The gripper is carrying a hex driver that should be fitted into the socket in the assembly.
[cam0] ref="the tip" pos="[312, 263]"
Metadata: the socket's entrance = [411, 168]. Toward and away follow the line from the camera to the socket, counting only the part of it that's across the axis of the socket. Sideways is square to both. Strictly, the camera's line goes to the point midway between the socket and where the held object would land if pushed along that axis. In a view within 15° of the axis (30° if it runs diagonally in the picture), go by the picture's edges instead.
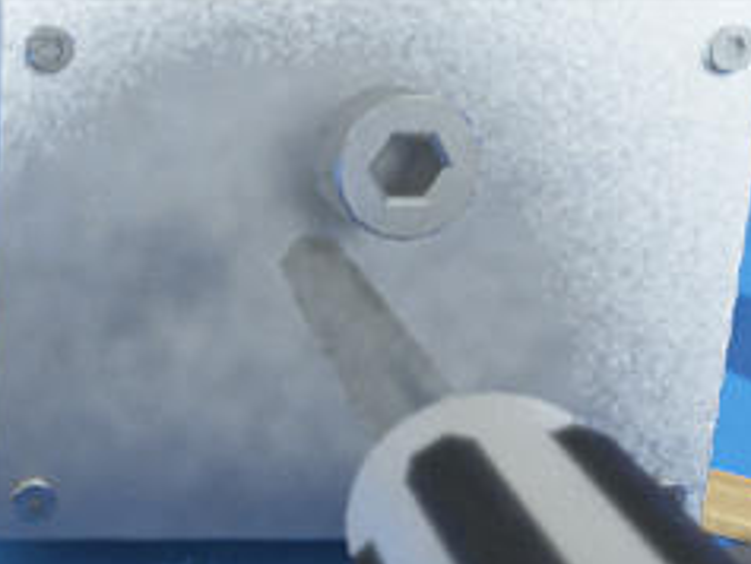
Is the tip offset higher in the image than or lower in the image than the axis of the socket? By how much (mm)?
13 mm lower
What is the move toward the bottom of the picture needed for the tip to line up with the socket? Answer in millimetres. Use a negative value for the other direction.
-13
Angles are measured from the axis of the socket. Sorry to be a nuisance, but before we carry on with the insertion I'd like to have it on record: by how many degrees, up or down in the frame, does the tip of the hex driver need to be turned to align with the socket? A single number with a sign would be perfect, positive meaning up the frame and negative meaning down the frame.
-4°
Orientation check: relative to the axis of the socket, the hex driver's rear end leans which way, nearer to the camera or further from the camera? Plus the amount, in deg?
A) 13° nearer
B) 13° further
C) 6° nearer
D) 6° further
C
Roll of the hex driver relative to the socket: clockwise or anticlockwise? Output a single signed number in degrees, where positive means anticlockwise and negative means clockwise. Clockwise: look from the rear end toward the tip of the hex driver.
0
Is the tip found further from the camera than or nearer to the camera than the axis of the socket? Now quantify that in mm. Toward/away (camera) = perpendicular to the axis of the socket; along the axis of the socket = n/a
5 mm nearer
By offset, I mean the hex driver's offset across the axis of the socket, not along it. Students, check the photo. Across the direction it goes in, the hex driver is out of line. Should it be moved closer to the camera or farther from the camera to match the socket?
Farther
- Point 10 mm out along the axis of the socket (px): [445, 185]
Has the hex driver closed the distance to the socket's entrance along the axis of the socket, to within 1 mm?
No
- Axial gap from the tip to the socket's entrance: 5 mm
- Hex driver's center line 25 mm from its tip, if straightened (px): [391, 324]
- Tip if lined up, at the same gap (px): [426, 176]
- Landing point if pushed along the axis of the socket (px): [299, 253]
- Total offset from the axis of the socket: 14 mm
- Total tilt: 7°
